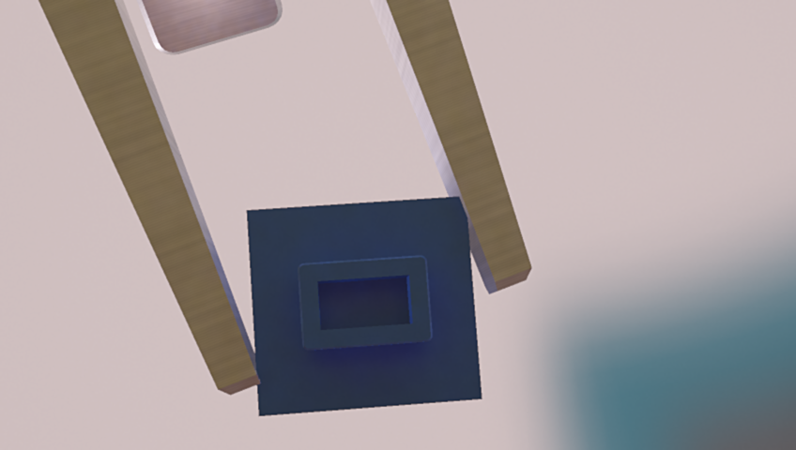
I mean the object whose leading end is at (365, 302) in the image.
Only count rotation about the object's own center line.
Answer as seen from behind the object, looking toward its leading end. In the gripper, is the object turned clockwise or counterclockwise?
counterclockwise
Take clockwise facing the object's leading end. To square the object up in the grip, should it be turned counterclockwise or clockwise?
counterclockwise
